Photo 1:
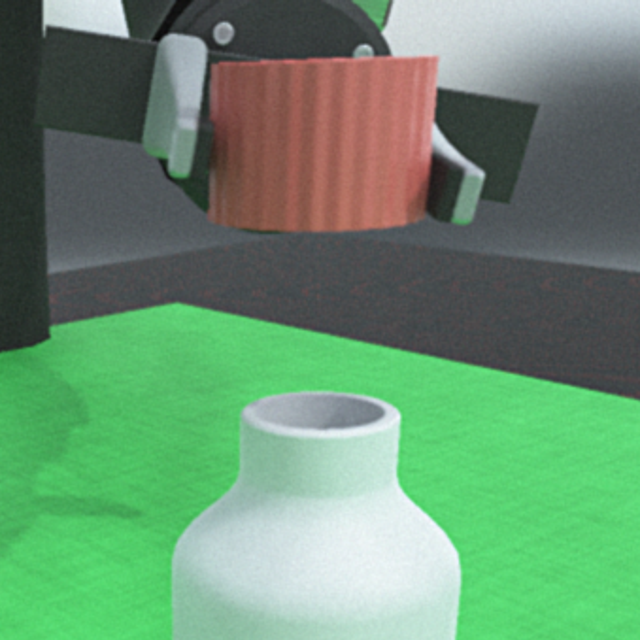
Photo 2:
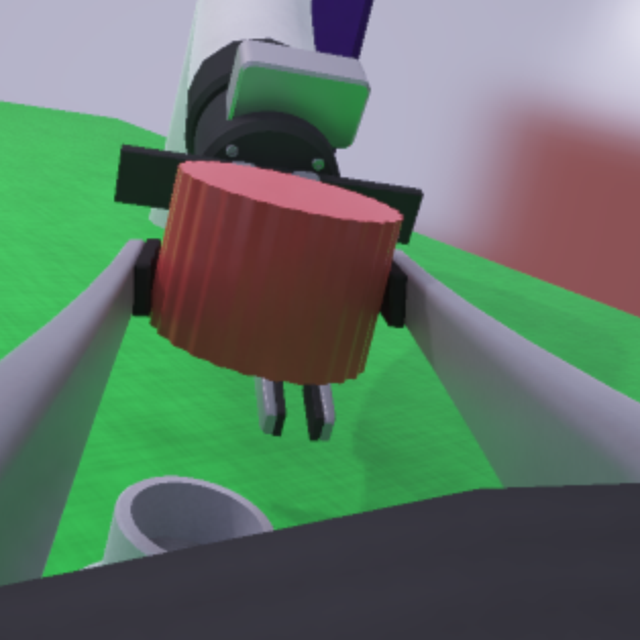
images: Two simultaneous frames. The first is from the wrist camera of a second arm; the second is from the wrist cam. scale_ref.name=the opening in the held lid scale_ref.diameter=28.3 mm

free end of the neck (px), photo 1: (319, 411)
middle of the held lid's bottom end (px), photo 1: (315, 217)
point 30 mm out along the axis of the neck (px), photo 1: (327, 231)
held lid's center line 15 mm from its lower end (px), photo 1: (319, 118)
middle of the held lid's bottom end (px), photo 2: (255, 335)
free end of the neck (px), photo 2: (197, 520)
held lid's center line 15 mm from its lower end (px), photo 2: (277, 242)
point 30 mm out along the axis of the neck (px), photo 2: (240, 343)
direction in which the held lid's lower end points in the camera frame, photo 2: [-0.21, 0.97, 0.12]
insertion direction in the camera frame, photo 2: [-0.22, 0.97, 0.12]
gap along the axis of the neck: 32.2 mm
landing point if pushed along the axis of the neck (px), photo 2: (209, 526)
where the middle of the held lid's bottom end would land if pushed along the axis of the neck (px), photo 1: (307, 409)
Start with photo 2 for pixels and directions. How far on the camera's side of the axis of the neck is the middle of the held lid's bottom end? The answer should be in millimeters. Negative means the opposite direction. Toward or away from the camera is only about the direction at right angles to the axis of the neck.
0.8
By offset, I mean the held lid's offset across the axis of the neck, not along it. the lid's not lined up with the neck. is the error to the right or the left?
to the right
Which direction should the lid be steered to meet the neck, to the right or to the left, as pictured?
It should be steered to the left.
